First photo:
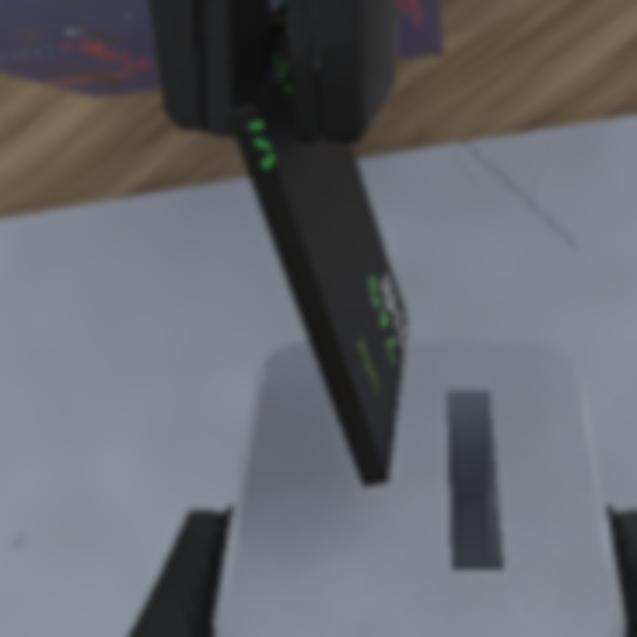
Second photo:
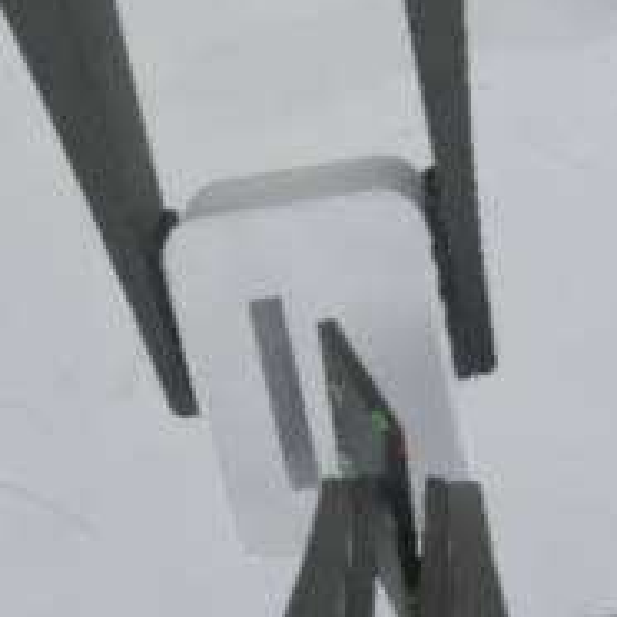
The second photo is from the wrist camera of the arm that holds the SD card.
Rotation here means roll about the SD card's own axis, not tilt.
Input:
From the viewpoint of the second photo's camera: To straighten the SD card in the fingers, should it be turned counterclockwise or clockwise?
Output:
clockwise
